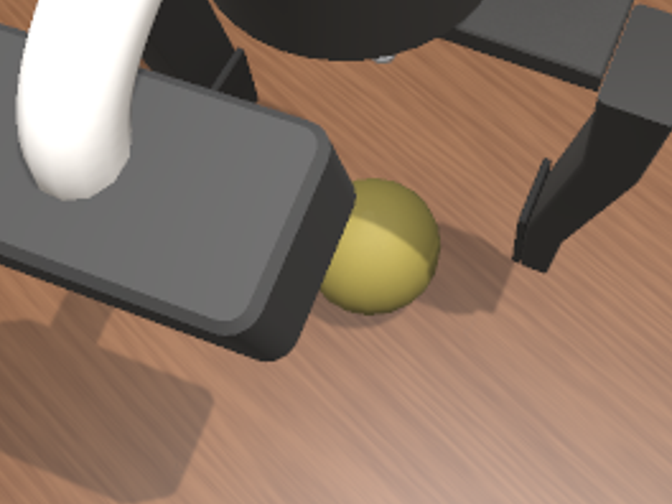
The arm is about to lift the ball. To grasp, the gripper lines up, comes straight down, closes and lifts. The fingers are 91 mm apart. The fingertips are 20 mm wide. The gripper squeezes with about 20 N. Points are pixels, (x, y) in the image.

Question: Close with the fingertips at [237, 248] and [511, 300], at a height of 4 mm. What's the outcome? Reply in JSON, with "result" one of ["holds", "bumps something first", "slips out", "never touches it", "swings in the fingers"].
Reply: {"result": "holds"}
